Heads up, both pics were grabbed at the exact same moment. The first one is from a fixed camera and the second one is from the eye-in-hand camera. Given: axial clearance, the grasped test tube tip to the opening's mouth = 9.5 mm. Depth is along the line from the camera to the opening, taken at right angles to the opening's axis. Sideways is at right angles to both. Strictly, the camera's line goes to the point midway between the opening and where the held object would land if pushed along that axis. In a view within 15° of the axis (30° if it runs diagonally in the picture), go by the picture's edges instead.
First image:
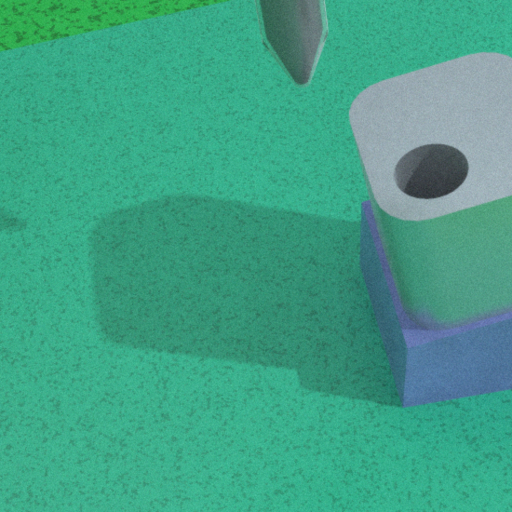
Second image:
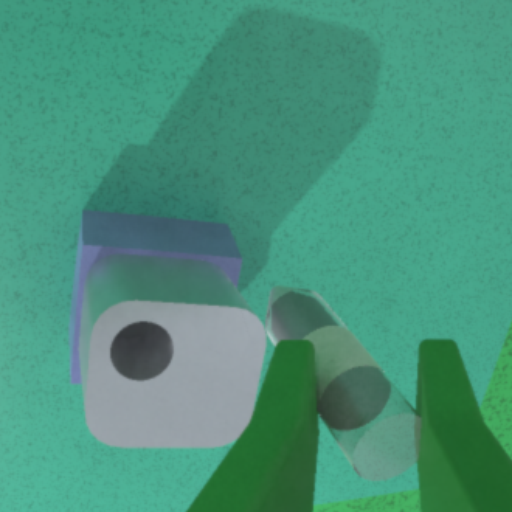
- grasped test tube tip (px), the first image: [302, 82]
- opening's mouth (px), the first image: [431, 170]
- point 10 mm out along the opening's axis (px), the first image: [424, 138]
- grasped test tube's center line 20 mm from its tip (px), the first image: [291, 9]
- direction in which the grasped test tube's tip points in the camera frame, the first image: [0.12, 0.68, 0.73]
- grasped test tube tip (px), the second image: [277, 292]
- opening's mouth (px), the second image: [142, 351]
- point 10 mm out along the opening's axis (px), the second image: [147, 368]
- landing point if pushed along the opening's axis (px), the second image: [266, 279]
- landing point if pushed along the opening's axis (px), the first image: [310, 112]

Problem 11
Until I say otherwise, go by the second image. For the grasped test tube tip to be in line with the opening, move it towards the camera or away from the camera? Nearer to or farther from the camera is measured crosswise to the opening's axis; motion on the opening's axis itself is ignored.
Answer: away

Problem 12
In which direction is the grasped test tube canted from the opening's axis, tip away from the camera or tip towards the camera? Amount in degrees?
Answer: towards, 7 degrees

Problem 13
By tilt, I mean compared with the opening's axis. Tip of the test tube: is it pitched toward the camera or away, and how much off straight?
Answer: Toward, 7°
